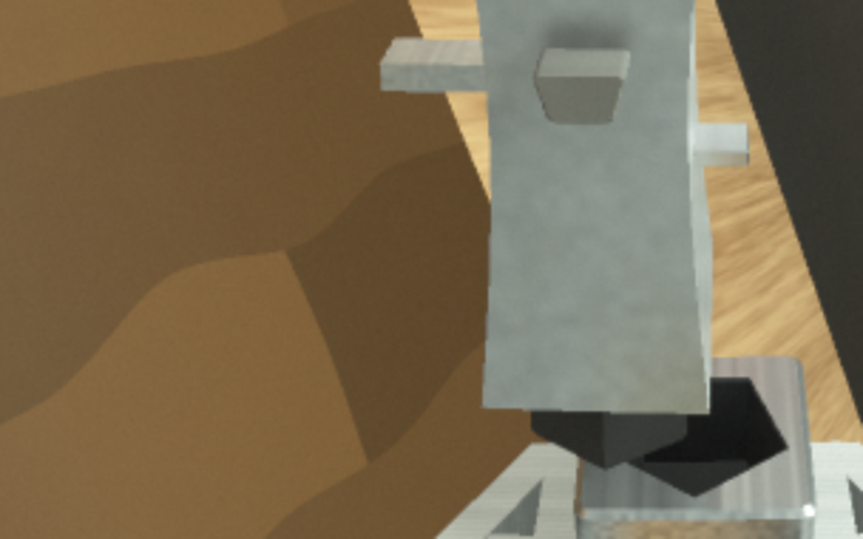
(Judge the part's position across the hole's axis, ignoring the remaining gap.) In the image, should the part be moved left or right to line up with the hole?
Right
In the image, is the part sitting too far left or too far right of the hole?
Left
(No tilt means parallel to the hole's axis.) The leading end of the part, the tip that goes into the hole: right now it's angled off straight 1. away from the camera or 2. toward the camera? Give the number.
2
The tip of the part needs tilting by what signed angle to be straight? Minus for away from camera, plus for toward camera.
-6°
